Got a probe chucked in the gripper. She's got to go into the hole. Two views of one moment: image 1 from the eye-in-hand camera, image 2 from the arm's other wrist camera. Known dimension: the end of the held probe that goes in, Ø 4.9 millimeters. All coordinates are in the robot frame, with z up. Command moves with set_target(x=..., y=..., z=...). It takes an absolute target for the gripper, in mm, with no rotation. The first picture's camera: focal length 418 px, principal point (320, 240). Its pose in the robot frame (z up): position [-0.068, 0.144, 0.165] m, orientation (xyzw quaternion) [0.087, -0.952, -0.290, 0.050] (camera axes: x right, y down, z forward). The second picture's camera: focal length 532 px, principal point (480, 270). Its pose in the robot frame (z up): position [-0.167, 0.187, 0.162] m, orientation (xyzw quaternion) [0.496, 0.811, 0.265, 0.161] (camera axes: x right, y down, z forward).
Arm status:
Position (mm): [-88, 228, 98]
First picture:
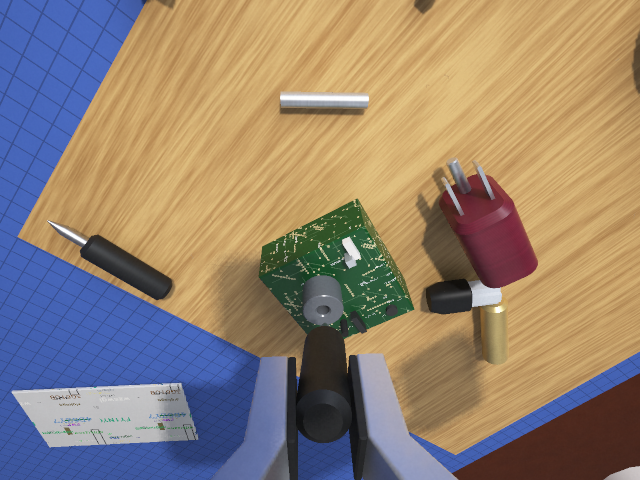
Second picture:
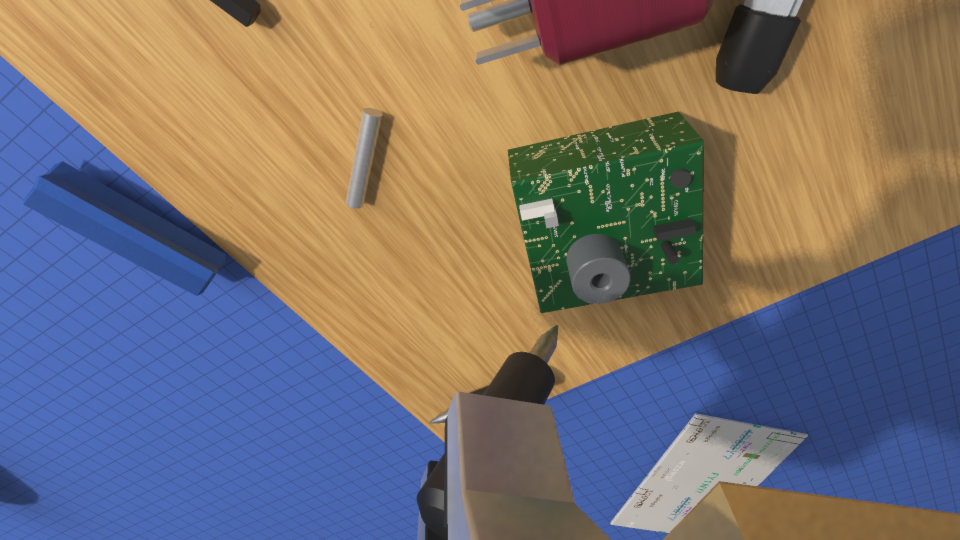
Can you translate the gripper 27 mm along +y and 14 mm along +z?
set_target(x=-88, y=255, z=112)
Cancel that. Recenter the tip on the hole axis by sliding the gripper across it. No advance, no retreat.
set_target(x=-92, y=244, z=98)
